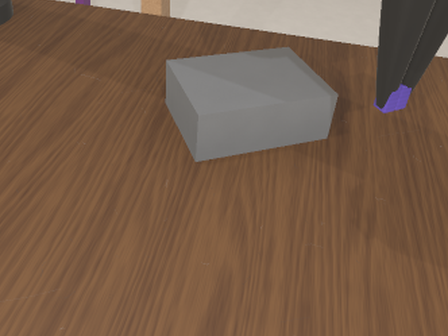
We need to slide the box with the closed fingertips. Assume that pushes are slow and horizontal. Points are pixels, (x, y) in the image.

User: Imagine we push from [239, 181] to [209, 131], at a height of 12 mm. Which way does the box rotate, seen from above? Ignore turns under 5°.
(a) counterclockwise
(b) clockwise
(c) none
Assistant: b
